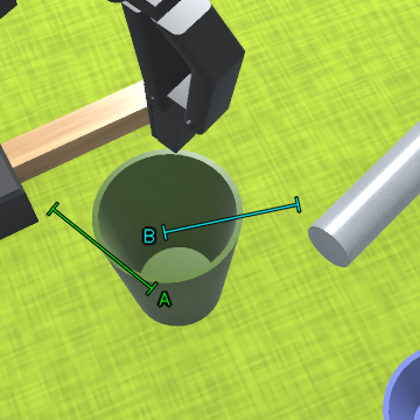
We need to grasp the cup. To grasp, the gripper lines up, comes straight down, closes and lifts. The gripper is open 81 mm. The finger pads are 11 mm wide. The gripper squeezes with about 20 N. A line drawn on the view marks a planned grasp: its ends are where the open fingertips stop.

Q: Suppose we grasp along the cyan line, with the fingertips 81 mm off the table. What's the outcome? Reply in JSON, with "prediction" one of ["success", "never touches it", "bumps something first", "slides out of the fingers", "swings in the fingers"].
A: {"prediction": "success"}
